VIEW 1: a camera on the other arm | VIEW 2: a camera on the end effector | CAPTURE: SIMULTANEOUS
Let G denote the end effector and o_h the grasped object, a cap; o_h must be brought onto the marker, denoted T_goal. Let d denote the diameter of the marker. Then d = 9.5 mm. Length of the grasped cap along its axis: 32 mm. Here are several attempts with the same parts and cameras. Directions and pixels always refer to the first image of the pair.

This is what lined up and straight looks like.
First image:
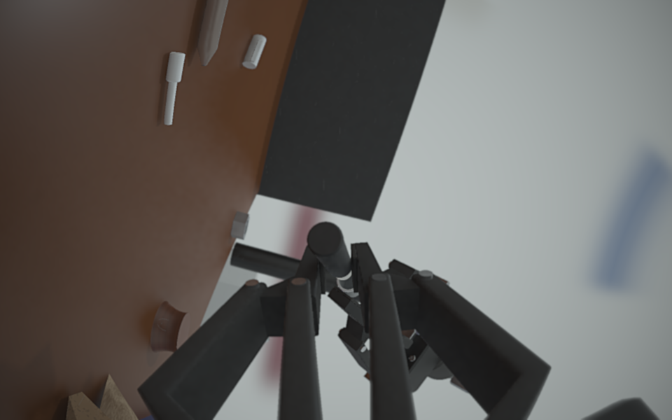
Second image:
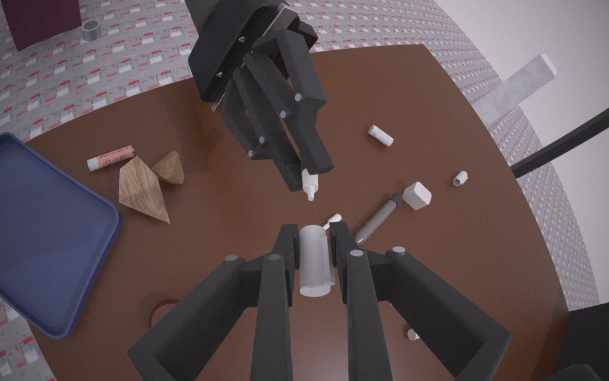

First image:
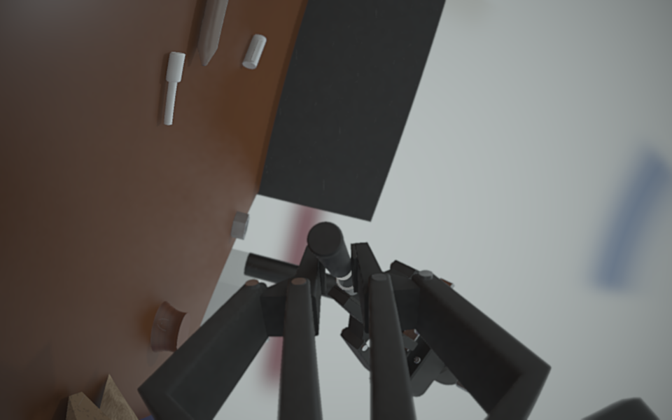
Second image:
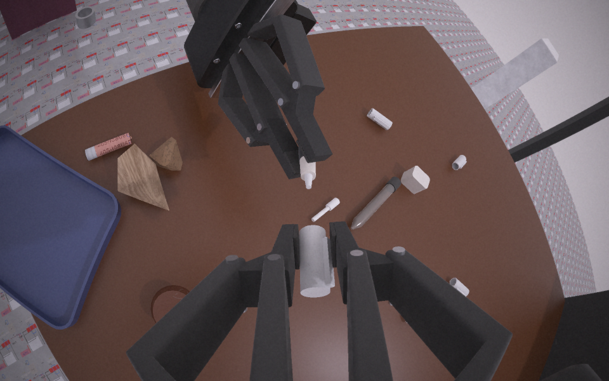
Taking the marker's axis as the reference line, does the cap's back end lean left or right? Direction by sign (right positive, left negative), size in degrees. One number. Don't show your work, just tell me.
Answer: 0
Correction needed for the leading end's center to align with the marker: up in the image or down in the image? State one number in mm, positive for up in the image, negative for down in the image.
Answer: -1.7
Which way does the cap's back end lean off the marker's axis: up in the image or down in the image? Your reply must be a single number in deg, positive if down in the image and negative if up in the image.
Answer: 0
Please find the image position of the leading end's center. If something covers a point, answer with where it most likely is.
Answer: (347, 279)
